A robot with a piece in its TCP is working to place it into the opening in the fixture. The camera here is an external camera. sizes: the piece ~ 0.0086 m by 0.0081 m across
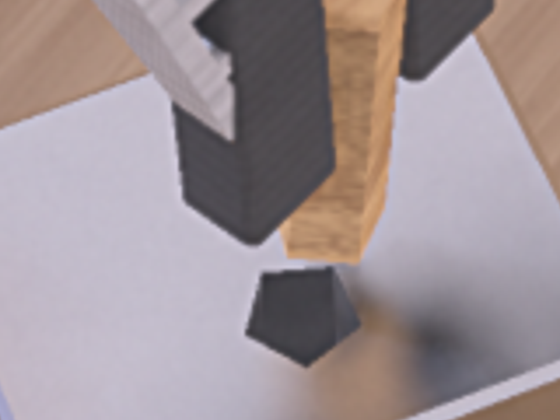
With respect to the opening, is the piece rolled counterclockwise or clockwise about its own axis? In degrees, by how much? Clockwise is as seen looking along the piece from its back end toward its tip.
counterclockwise, 27°
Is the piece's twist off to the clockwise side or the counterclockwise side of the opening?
counterclockwise
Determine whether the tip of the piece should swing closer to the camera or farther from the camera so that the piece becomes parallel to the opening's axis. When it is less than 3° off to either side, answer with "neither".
neither
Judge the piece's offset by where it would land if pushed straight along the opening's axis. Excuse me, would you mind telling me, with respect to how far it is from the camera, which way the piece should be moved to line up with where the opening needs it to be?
Nearer the camera
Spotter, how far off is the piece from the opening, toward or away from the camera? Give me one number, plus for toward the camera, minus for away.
-4 mm
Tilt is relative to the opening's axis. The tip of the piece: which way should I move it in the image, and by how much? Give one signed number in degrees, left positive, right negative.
-3°
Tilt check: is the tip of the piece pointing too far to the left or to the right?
left
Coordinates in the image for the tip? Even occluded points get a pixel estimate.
(326, 219)
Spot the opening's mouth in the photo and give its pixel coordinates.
(301, 313)
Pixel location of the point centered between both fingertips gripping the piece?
(341, 102)
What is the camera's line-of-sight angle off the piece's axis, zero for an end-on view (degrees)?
30°
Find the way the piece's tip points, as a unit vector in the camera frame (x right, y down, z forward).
[-0.02, 0.50, 0.86]
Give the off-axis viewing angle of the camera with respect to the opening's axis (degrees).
27°
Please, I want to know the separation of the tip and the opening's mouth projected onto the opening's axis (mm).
7 mm
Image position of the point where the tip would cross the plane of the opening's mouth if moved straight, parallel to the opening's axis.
(327, 265)
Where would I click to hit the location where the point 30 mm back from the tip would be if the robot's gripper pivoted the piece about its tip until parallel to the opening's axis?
(320, 12)
